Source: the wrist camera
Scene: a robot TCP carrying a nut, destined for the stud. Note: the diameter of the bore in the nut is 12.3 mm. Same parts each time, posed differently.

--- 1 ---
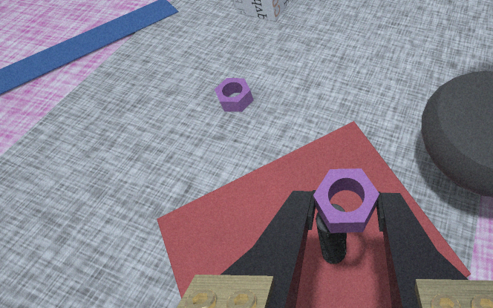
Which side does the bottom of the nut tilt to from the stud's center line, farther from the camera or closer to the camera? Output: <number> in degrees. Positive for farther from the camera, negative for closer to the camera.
0
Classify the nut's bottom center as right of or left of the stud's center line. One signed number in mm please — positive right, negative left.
5.4
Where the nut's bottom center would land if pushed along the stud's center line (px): [346, 213]
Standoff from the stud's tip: 7.2 mm

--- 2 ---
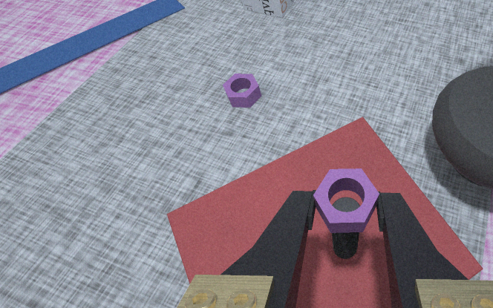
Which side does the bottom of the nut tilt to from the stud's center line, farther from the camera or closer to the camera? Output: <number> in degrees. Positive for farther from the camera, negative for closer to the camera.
0
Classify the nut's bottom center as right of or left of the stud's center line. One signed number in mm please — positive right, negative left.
0.0
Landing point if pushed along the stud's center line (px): [346, 211]
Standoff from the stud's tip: 5.0 mm

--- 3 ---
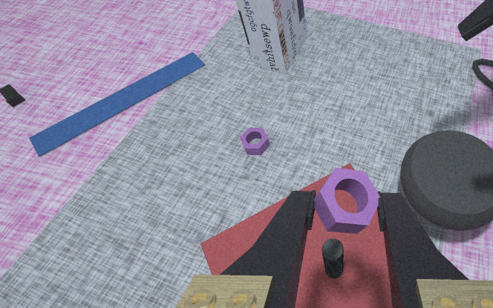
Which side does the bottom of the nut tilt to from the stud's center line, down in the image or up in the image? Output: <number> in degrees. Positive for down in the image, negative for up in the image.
-1
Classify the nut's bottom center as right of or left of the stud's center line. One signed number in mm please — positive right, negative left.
4.9
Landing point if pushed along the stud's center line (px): [341, 258]
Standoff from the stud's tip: 72.2 mm

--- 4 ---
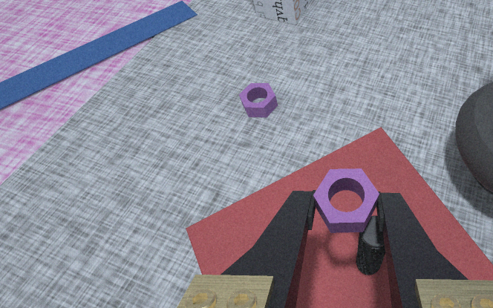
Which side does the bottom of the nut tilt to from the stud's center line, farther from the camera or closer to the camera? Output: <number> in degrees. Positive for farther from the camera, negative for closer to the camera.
0
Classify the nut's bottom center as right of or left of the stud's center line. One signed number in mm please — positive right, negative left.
-11.8
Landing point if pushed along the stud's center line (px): [346, 212]
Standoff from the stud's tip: 6.1 mm

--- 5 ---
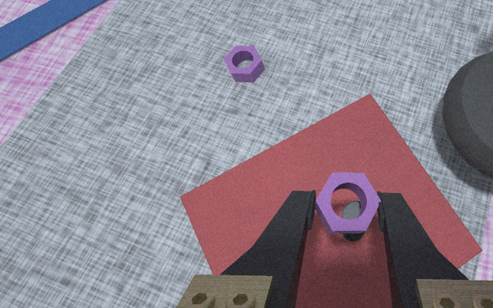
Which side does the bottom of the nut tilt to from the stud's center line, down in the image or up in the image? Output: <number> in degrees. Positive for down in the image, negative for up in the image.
-1
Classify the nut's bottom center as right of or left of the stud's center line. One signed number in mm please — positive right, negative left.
-4.9
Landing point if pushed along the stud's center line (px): [343, 209]
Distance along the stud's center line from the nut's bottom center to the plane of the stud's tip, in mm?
Can't tell exactly from nearly end-on: probably 3 to 17 mm. A look from the side would help.

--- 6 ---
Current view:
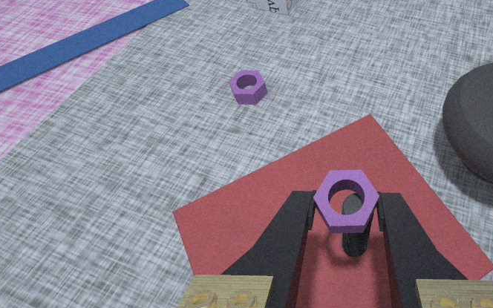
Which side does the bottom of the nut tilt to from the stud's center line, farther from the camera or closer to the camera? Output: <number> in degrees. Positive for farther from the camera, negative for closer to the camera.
5
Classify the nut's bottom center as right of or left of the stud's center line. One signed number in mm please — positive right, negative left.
-4.4
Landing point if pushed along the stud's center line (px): [346, 207]
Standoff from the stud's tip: 1.0 mm
